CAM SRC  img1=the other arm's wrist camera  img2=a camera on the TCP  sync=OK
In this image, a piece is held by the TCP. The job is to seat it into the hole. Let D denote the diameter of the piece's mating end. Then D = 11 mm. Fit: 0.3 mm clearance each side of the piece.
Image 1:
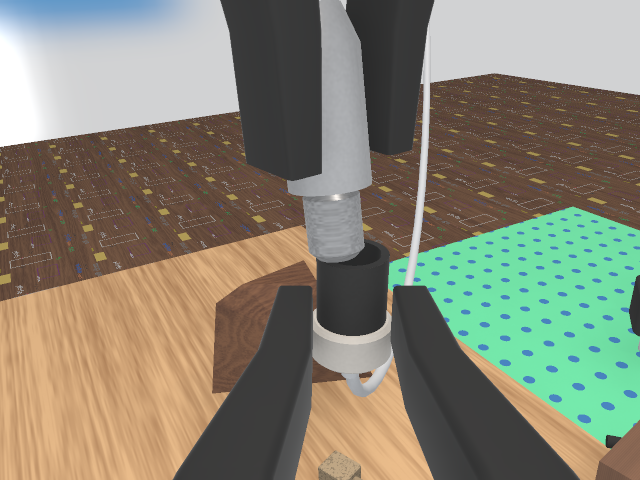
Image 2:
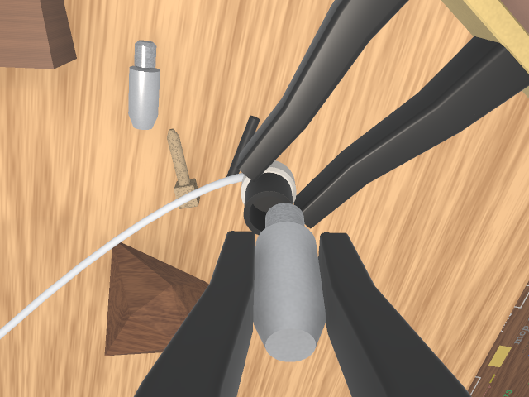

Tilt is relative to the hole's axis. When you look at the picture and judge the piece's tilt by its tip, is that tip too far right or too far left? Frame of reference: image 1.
The tip is too far right.
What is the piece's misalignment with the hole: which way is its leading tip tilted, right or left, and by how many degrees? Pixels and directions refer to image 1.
Right, 7 degrees
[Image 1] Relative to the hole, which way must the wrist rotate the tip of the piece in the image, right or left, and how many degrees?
Left, 7 degrees
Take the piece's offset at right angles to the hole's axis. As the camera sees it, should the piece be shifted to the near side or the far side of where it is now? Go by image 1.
the far side
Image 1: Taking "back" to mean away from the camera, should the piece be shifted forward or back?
back
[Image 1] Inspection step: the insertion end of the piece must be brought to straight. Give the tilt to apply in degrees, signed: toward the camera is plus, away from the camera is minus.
-7°
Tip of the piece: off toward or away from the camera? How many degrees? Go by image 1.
Toward, 7°
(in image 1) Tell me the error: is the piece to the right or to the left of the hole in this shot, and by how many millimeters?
To the left, 3.1 millimeters
